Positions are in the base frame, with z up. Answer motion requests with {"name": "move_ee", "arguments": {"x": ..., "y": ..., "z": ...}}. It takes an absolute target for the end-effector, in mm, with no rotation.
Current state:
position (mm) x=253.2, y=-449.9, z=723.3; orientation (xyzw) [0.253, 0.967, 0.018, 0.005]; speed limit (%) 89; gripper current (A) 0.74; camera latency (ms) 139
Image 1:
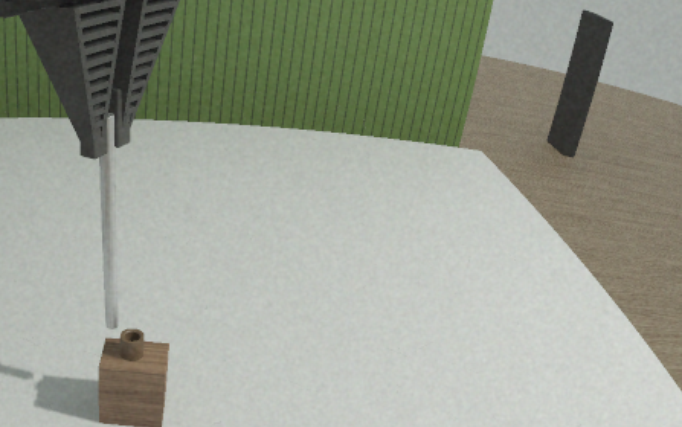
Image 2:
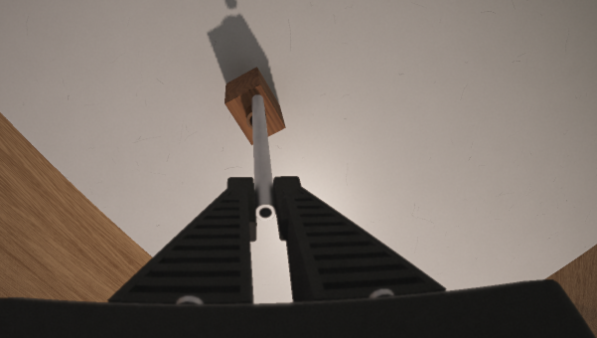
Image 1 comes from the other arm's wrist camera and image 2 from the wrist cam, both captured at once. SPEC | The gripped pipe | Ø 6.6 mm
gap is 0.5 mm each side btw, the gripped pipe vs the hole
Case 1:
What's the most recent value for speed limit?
89%
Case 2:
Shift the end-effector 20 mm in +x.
{"name": "move_ee", "arguments": {"x": 273.2, "y": -449.9, "z": 723.3}}
